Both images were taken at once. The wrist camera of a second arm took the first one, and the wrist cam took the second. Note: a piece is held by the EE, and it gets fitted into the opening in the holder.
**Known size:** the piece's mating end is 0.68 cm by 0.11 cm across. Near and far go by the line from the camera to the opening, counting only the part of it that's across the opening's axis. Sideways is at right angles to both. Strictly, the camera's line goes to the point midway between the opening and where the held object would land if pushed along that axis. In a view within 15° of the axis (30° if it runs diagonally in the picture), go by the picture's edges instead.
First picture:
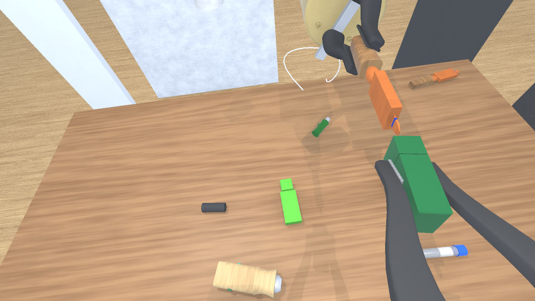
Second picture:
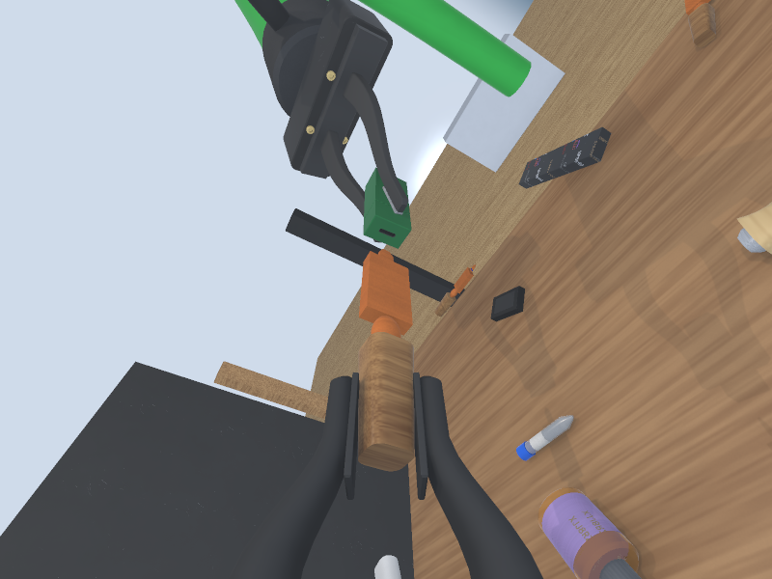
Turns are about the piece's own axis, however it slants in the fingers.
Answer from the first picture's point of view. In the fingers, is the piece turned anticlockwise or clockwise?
Anticlockwise
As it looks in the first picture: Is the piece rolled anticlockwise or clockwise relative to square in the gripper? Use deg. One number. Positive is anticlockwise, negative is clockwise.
29
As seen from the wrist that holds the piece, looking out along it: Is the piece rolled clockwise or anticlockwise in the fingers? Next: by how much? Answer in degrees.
29° clockwise
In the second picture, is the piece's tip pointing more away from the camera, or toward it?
Away
